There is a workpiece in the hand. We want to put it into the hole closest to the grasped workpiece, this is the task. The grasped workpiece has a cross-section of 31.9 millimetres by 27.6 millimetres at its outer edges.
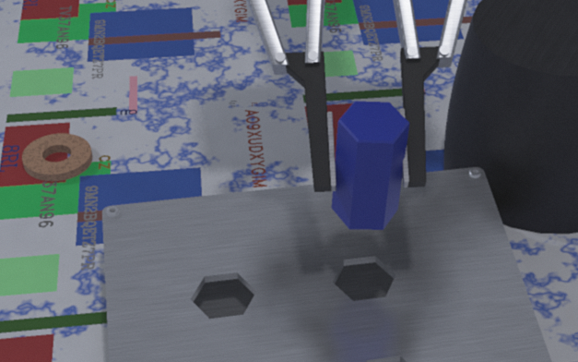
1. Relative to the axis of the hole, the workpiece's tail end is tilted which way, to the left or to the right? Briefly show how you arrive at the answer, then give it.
Tip at [364, 209]
50 mm back along its center line: [373, 131]
If it were straight, that would be at [366, 129]
The difference has a component of 6.7 px to the right
At about 2.24 px/mm, that's 6.7 / 2.24 = 3.0 mm
Its tail end leans asin(3.0 / 50) = 3° that way, so its tip points to the left
So: Right
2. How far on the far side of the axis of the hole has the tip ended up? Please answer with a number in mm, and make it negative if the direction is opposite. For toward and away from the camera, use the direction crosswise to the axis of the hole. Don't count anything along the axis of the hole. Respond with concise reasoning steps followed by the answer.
Tip at [364, 209], hole at [364, 278]
Gap along the axis ≈ 39.4 mm
Pushed straight in, it lands at [363, 266]
Its miss has a component of 12.2 px further from the camera
Scale that way ≈ 1.47 px/mm
Offset = 12.2 / 1.47 = 8.3 mm
So: +8.3
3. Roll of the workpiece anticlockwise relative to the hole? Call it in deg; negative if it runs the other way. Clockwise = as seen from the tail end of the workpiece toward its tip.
-7
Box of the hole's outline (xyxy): [333, 256, 394, 300]
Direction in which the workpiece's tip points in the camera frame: [-0.11, 0.67, 0.74]
